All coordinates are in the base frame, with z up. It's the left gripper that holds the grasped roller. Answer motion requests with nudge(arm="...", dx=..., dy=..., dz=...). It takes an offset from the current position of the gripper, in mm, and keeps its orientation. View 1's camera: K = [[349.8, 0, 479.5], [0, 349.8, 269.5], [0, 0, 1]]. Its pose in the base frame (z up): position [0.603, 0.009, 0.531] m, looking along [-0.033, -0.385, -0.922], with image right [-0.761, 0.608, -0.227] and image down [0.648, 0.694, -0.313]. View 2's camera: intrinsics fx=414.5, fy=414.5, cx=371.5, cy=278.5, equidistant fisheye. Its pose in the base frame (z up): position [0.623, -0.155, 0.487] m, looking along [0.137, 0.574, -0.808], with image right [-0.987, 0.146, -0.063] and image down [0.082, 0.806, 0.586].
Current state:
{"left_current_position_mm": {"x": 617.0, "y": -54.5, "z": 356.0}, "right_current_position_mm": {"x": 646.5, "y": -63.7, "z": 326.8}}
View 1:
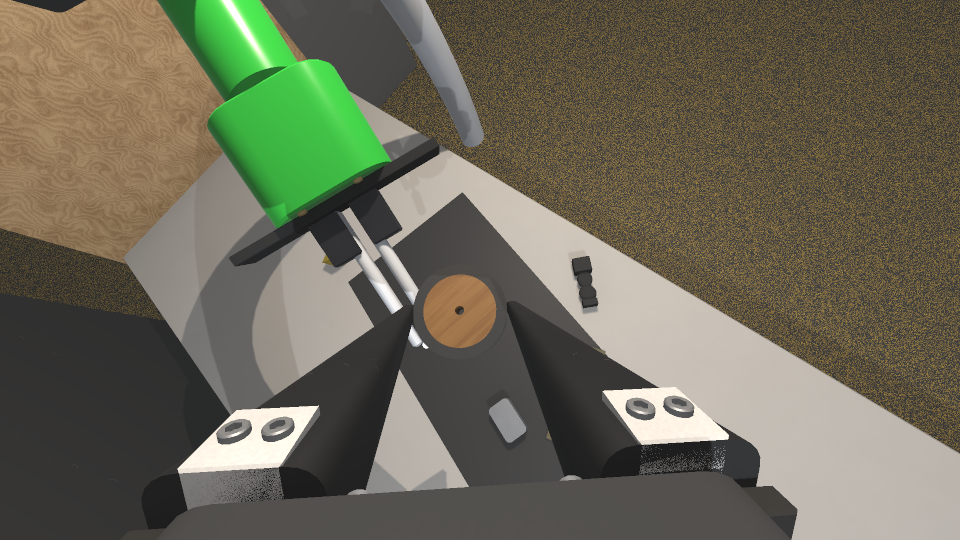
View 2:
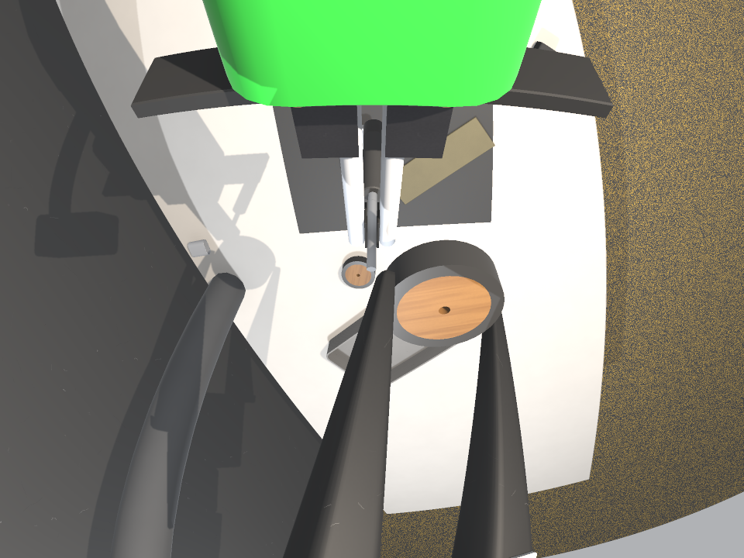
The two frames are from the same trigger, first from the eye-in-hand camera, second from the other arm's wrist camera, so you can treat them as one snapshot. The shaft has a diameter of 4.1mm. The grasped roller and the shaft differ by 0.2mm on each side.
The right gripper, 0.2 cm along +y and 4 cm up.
nudge(arm="right", dx=0.0, dy=2.0, dz=40.0)
